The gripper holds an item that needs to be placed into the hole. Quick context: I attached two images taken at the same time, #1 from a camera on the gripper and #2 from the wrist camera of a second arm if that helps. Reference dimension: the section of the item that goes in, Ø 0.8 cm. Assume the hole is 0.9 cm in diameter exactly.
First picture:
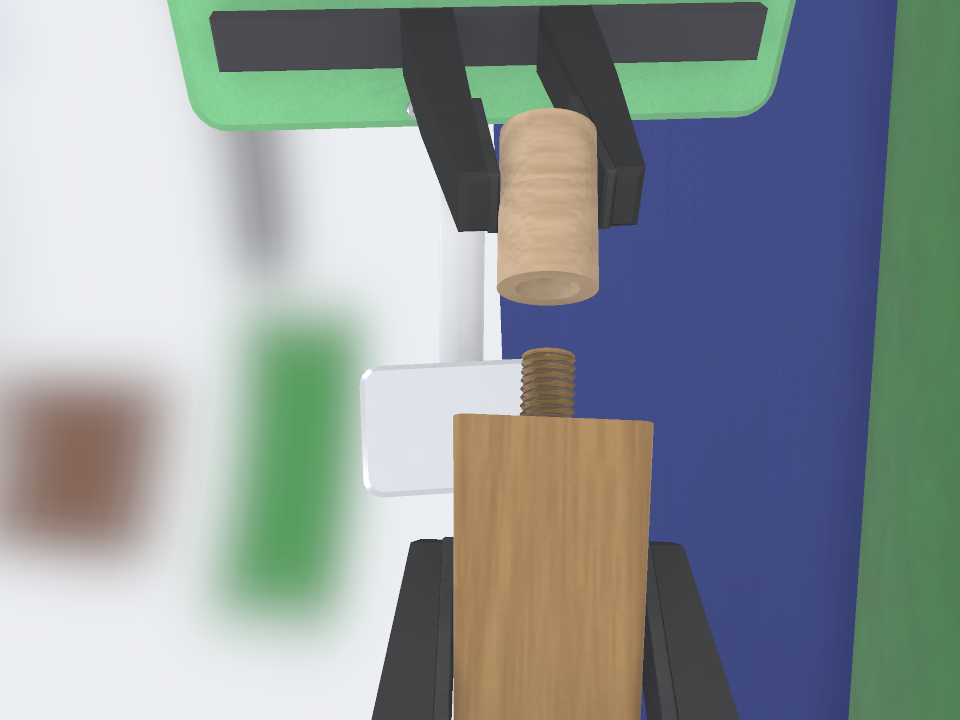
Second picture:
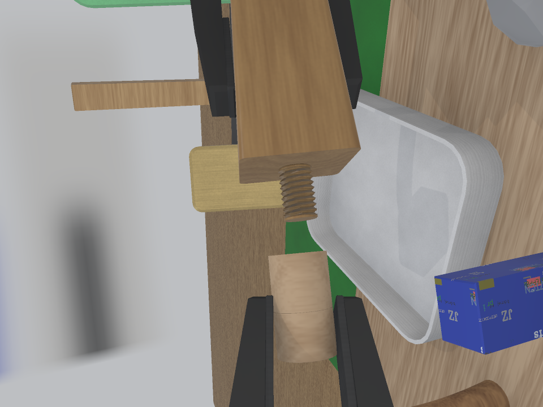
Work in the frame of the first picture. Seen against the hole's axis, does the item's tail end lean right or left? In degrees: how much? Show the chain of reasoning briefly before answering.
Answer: Leading end at x=548, y=355
30 mm back along its center line: x=544, y=568
If it were straight, that would be at x=547, y=568
The difference has a component of 3.6 px left
At about 7.43 px/mm, that's 3.6 / 7.43 = 0.5 mm
Its tail end leans asin(0.5 / 30) = 1° that way, so its leading end points right
Answer: left, 1°
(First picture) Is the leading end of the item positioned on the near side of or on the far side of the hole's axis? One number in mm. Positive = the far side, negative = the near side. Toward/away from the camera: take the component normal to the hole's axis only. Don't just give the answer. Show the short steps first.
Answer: The first picture: leading end at x=548, y=355, hole at x=547, y=289
The second picture: leading end at x=301, y=219, hole at x=297, y=253
Let g be the gap along the axis, d the offset away from the first picture's camera, and s the offset to the right in the first picture
s ≈ 0.2 mm
In the first picture it looks 9.6 mm out along the axis: 0.94 g + 0.34 d = 9.6
In the second picture it looks 7.5 mm out along the axis: 1.0 g = 7.5
Solving: g = 7.5 mm, d = 7.5 mm
Answer: 7.5
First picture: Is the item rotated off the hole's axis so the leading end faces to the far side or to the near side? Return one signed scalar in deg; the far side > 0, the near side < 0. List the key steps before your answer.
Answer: If it were straight, the item would be seen about 75° from end-on
It's seen about 72° from end-on
Its tail end leans 75 - 72 = 3° to the near side, so its leading end points to the far side
Answer: 3
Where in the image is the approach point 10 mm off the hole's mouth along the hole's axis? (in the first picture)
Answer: x=547, y=358
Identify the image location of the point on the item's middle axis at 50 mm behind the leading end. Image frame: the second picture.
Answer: x=275, y=17
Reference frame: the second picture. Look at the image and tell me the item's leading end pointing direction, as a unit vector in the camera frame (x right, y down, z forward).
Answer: [0.11, 0.98, -0.15]
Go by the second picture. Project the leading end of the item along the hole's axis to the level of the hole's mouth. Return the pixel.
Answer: x=304, y=252
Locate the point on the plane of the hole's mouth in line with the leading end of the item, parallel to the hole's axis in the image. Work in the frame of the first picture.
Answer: x=548, y=306
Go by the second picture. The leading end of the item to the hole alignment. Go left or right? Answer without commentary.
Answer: left
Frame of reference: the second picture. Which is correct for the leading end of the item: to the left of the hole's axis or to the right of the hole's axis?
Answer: right
